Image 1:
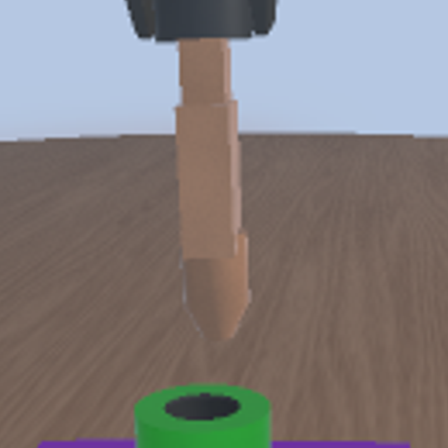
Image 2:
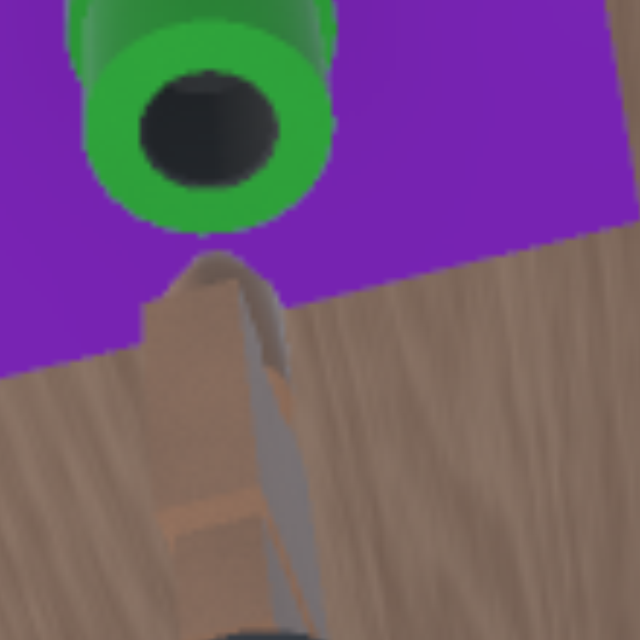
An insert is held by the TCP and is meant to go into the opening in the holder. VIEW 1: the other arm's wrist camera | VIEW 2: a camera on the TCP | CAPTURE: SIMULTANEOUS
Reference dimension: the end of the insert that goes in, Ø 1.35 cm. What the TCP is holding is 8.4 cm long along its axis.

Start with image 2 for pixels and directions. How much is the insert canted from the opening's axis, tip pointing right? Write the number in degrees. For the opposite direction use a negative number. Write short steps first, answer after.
Tip at (215, 274)
50 mm back along its center line: (248, 609)
If it were straight, that would be at (237, 601)
The difference has a component of 11.2 px right
At about 10.76 px/mm, that's 11.2 / 10.76 = 1.0 mm
Its back end leans asin(1.0 / 50) = 1° that way, so its tip points left
Final answer: -1

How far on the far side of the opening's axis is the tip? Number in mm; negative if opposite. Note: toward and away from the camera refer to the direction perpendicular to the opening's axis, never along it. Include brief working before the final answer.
Image 2: tip at (215, 274), opening at (208, 132)
Image 1: tip at (217, 336), opening at (202, 406)
Let g be the gap along the axis, d the offset away from image 2's camera, and s the offset to the right in image 2
s ≈ -0.3 mm
In image 2 it looks 15.4 mm out along the axis: 0.55 g + 0.84 d = 15.4
In image 1 it looks 14.5 mm out along the axis: 0.94 g + 0.33 d + 0.11 s = 14.5
Solving: g = 11.7 mm, d = 10.7 mm
Final answer: 10.7
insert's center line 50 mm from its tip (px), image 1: (207, 94)
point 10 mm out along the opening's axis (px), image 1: (200, 359)
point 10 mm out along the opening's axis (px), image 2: (212, 183)
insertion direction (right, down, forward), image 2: [-0.07, -0.69, 0.72]
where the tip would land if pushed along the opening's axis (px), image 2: (211, 212)
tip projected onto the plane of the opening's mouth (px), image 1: (219, 389)
